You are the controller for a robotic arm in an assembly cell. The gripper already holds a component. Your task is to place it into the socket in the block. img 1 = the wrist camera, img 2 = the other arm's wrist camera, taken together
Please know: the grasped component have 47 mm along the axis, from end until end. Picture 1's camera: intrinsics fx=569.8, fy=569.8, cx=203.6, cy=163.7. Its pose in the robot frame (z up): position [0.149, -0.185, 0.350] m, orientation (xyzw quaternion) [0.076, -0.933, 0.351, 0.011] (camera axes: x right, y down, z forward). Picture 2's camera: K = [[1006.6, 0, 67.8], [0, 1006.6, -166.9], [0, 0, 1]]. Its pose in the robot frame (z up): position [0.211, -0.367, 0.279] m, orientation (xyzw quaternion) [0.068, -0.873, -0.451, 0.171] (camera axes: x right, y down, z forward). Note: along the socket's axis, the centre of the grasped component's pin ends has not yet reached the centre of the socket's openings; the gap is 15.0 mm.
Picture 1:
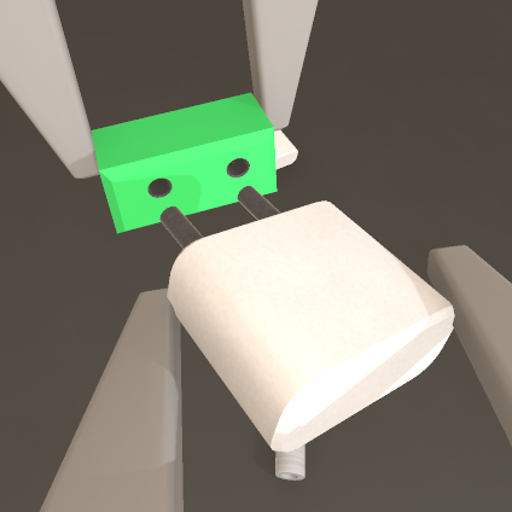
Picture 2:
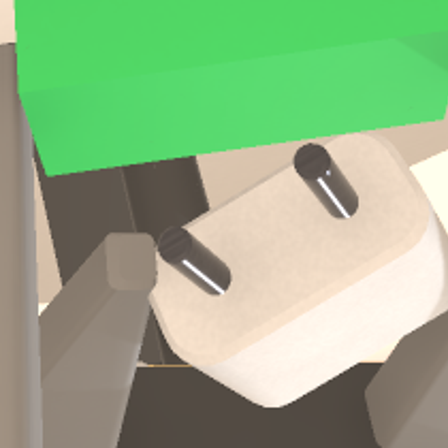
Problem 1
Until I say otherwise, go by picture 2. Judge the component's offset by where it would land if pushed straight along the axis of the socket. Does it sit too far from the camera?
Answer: No.
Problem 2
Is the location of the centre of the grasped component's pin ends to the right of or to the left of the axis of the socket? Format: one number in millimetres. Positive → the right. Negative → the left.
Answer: -0.5
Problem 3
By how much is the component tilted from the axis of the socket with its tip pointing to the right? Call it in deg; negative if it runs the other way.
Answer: -16.7
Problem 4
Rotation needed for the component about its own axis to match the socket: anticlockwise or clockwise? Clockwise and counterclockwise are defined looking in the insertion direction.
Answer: anticlockwise
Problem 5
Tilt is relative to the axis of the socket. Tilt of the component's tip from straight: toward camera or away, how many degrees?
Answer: Toward, 6.7°
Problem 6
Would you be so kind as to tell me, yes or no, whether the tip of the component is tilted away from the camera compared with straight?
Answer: No
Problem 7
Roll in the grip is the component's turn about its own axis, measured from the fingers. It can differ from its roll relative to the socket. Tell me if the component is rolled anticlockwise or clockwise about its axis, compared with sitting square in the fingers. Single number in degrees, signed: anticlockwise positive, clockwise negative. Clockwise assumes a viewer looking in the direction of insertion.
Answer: -20.3
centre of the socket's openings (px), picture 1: [199, 177]
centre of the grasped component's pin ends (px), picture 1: [207, 202]
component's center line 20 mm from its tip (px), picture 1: [266, 264]
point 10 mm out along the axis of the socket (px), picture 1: [210, 205]
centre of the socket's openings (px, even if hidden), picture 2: [240, 93]
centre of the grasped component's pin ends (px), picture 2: [241, 202]
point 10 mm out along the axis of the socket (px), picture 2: [242, 137]
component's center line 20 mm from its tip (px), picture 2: [288, 250]
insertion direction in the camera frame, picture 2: [-0.14, -0.70, -0.70]
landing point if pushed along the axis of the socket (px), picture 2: [238, 139]
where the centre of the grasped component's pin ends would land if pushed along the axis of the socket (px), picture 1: [190, 161]
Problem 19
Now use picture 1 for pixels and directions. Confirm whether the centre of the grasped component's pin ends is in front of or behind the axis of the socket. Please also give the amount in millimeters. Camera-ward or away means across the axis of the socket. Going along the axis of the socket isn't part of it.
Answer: in front, 5.6 mm
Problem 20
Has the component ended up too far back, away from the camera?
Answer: No
